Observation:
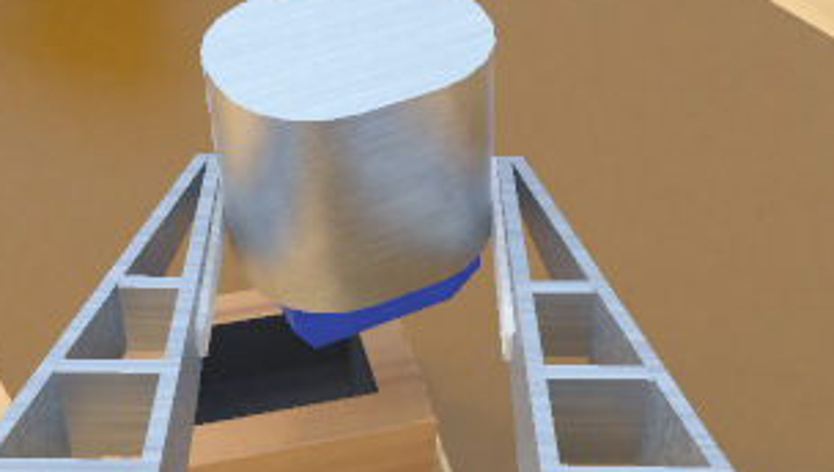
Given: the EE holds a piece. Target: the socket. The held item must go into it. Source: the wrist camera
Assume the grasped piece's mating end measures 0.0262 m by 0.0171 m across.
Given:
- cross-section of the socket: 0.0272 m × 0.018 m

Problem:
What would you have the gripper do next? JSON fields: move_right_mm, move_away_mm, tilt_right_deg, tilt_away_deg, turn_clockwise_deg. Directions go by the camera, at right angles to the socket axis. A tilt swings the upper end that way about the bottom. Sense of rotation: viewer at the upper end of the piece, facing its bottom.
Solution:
{"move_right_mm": -13.4, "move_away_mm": -2.8, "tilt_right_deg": 3, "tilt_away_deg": 1, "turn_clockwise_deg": 11}

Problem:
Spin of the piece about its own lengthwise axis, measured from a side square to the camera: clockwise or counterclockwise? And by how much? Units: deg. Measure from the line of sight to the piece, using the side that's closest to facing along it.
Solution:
22.2 deg counterclockwise

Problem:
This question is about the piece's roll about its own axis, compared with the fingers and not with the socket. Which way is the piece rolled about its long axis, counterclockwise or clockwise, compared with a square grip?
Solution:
counterclockwise

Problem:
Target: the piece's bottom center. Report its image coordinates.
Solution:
(364, 292)

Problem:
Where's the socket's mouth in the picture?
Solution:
(268, 362)

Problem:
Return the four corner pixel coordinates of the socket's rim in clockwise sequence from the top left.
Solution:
(162, 333), (349, 302), (379, 392), (179, 429)

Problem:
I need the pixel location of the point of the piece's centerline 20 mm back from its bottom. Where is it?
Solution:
(356, 178)

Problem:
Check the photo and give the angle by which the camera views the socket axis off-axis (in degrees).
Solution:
43.7

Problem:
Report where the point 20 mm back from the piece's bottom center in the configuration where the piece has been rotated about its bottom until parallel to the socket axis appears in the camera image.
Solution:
(364, 177)
